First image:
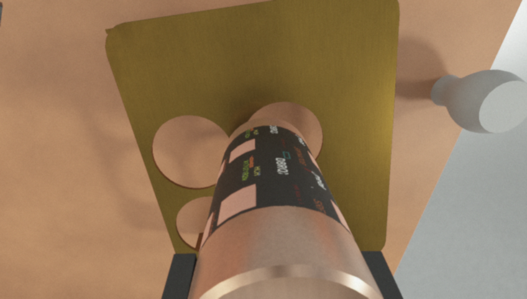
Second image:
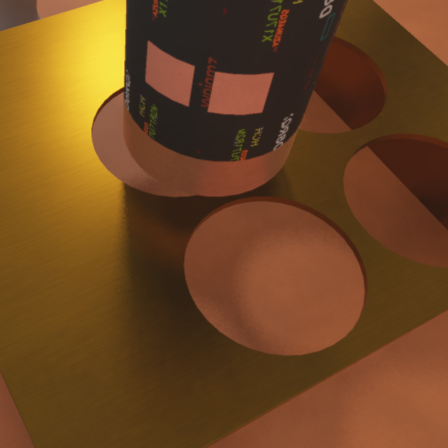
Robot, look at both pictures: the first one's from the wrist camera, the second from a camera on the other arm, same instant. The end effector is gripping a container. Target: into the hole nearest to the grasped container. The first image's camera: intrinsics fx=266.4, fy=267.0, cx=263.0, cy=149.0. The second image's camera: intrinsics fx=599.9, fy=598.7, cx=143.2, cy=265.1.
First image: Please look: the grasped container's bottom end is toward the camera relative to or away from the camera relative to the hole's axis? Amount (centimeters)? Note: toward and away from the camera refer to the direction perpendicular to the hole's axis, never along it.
Away, 0.48 cm
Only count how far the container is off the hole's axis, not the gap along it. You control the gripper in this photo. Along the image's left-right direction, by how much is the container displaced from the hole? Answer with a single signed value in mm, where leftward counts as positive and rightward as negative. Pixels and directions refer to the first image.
+14.7 mm
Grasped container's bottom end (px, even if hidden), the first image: [266, 156]
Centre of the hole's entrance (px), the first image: [282, 142]
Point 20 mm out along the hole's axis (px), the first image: [285, 152]
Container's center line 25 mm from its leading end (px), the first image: [267, 172]
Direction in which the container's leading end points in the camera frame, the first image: [-0.04, -0.39, 0.92]
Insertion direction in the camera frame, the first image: [-0.04, -0.39, 0.92]
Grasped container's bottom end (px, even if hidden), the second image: [206, 133]
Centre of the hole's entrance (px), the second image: [171, 132]
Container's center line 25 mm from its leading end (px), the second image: [216, 82]
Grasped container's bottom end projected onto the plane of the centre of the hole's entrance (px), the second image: [202, 152]
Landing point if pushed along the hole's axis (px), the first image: [265, 151]
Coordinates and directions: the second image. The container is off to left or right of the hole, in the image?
Right
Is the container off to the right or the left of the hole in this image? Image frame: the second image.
The right
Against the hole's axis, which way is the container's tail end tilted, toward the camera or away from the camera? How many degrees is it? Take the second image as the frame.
0 deg
